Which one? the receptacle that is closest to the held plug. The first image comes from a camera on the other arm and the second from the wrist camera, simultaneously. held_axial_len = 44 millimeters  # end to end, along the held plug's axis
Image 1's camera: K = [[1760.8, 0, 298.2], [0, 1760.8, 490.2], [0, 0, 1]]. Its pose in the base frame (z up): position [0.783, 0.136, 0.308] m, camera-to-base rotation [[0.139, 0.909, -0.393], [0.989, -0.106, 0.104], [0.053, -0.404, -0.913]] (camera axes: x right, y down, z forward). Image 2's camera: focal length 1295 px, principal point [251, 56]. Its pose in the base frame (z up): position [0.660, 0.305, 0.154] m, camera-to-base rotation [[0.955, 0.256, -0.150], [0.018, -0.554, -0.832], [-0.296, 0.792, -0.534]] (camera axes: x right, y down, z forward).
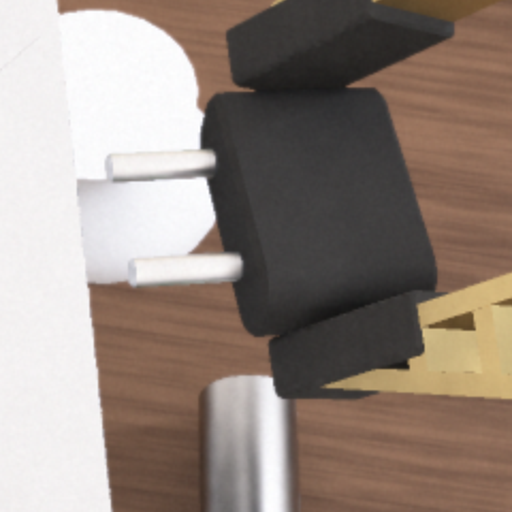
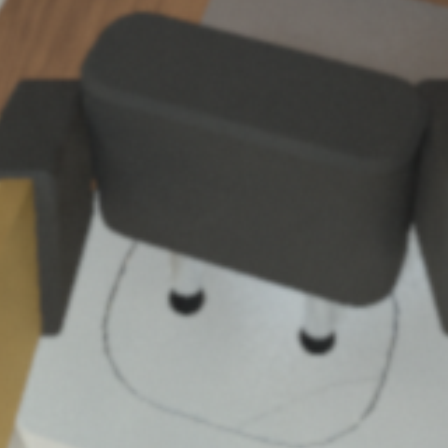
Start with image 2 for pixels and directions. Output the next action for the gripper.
Swing the held plug's rear end 11° towards the camera, pivoting on its tip. Turn it 3° counterclockwise, as seen from its rear end. Then push it straight in.

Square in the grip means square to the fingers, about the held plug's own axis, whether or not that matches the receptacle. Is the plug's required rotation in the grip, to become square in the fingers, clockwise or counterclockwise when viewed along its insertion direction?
Counterclockwise

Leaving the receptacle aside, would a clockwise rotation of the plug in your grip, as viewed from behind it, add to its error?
Yes
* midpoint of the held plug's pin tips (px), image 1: [118, 219]
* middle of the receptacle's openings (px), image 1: [80, 224]
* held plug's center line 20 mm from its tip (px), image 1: [249, 212]
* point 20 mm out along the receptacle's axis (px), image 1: [216, 211]
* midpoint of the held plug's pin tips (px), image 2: [251, 304]
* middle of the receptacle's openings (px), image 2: [251, 317]
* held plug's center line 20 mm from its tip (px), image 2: [251, 213]
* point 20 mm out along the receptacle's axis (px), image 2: [254, 256]
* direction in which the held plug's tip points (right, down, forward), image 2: [0.00, 0.70, 0.71]
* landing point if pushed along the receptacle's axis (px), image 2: [251, 319]
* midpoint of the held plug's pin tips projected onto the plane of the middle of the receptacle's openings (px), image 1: [80, 223]
